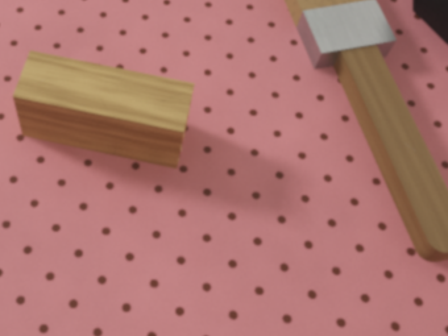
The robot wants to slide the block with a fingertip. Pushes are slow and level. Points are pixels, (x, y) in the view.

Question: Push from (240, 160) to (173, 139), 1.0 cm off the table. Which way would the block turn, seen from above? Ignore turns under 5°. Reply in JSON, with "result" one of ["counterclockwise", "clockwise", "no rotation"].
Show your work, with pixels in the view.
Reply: In the view, it goes mostly left.
The center of mass is at (104, 110). Projected to the push's height, it's at (104, 118).
The push's line passes through the center of mass.
Pushing left, through the center of mass, slides it with almost no turn.
Answer: {"result": "no rotation"}
